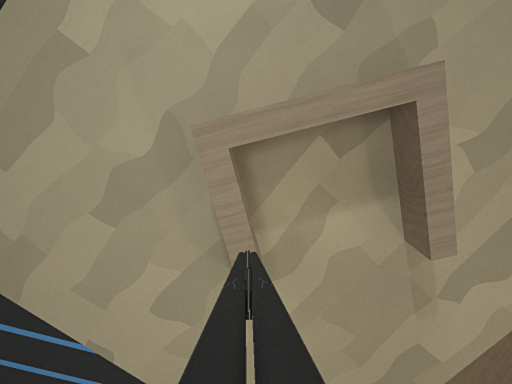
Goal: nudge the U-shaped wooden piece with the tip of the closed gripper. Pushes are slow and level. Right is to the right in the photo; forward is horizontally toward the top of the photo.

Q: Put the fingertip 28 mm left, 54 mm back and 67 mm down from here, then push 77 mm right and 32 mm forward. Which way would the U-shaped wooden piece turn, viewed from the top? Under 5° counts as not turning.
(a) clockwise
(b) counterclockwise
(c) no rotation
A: b
